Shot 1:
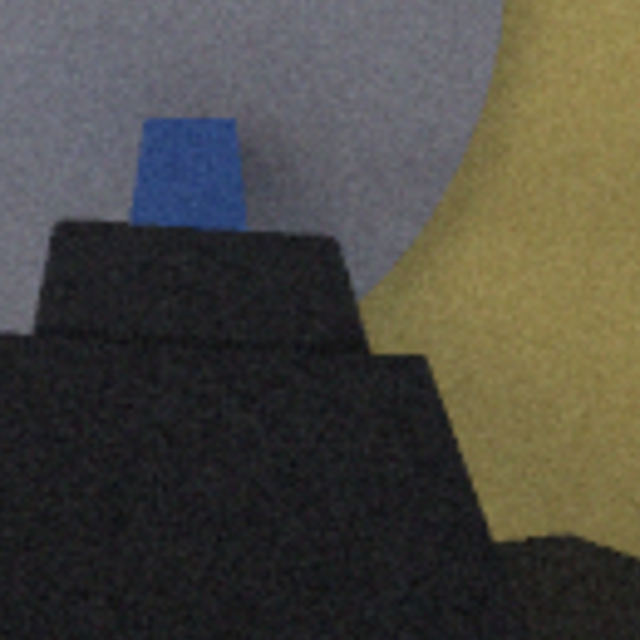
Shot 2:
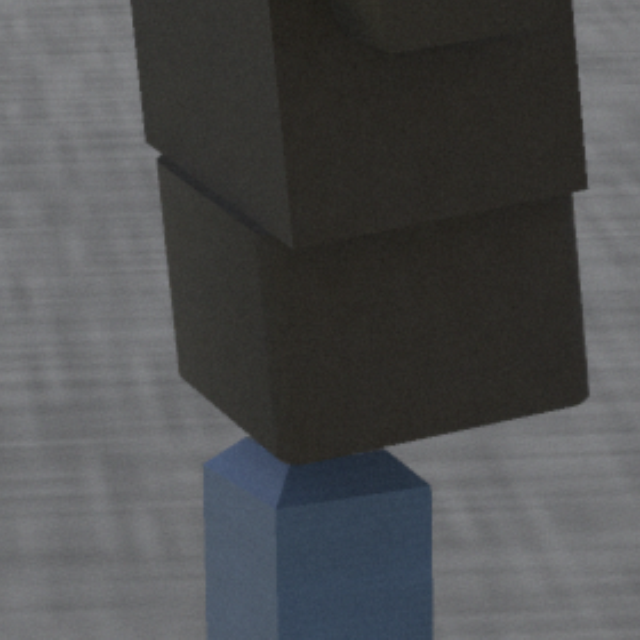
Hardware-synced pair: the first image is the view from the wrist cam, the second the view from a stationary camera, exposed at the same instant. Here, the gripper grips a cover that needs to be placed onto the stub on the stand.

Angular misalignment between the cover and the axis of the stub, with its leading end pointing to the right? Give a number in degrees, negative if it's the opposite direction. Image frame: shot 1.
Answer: -1
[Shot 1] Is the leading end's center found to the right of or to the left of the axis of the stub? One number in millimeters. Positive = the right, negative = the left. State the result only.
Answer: -0.1
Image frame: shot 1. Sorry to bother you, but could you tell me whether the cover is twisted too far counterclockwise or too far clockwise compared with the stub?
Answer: Clockwise
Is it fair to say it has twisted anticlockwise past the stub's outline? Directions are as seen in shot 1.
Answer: No
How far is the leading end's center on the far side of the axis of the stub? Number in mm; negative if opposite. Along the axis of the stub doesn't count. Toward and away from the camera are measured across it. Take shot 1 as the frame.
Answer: -4.4
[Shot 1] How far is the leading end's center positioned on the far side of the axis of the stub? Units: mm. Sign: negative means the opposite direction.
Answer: -4.4
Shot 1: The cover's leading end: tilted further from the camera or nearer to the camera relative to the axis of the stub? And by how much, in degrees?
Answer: Nearer, 6°
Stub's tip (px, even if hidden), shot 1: [186, 377]
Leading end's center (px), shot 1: [186, 344]
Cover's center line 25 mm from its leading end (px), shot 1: [194, 591]
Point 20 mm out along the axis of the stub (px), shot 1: [183, 536]
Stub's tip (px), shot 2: [315, 443]
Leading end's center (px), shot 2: [380, 388]
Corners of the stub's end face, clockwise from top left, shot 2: [245, 437], [339, 423], [386, 449], [290, 464]
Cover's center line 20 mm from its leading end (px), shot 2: [349, 67]
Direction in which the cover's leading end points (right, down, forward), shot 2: [0.11, 0.97, 0.24]
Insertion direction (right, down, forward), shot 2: [0.03, 0.98, 0.18]
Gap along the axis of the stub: 2.8 mm
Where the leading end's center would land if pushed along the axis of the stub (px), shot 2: [381, 433]
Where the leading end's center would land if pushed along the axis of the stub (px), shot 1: [186, 326]
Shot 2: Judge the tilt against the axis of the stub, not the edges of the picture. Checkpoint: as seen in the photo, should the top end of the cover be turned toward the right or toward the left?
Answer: right
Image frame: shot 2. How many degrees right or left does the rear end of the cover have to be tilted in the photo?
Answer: 4° right.
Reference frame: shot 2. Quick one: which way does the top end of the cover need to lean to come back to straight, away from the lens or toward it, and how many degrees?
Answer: Away from the lens, 4°
